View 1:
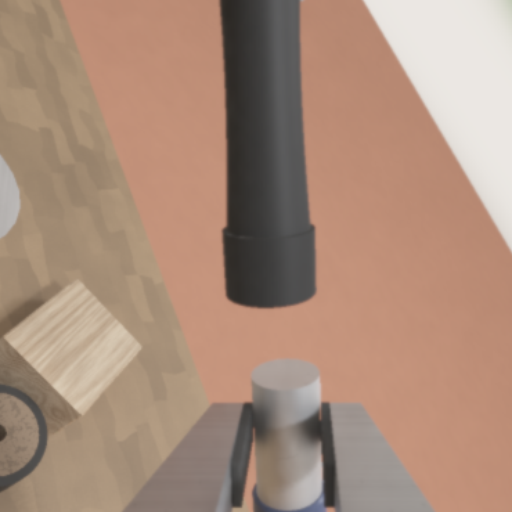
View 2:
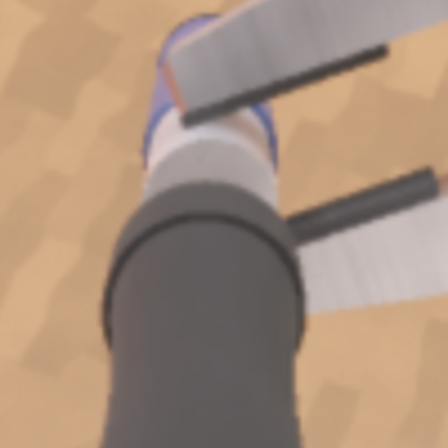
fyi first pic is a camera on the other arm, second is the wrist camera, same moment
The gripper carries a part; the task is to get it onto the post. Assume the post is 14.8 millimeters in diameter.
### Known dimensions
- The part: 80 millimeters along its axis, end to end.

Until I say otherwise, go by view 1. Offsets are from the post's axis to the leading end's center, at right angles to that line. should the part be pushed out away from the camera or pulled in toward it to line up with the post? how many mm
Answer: pulled in toward the camera, 1 mm
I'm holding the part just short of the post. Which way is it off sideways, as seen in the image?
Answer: Left.
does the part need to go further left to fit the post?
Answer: no
